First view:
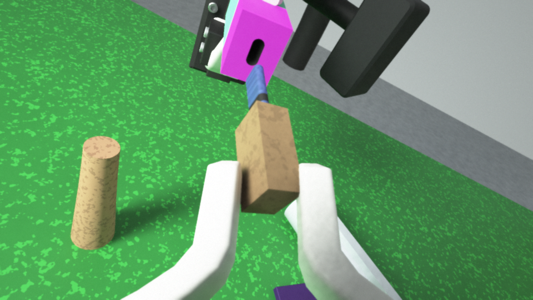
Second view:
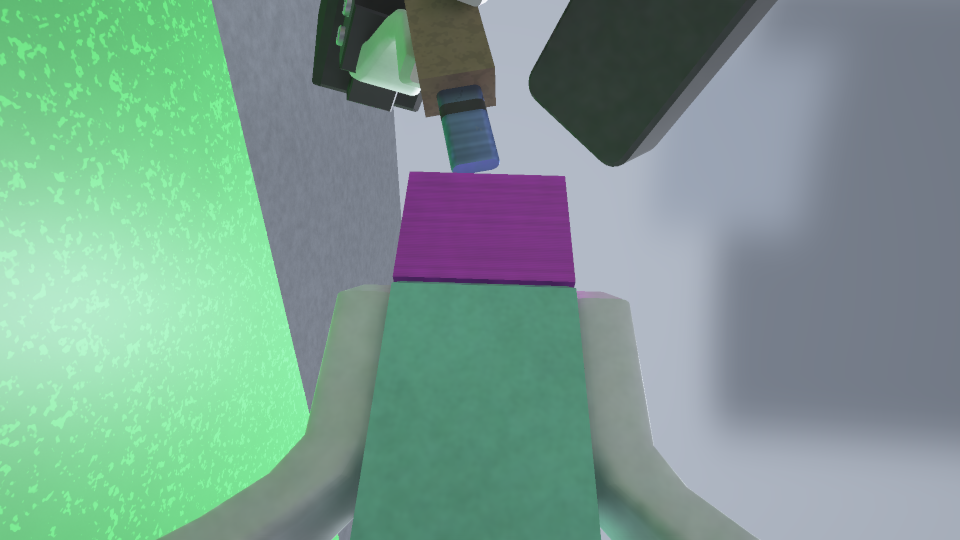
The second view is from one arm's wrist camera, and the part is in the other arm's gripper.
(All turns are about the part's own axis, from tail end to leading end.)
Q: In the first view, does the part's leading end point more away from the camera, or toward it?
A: Away
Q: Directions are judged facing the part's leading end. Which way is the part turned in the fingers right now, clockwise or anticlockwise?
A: Anticlockwise
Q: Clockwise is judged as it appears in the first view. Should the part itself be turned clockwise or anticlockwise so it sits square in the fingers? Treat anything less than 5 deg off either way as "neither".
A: Anticlockwise
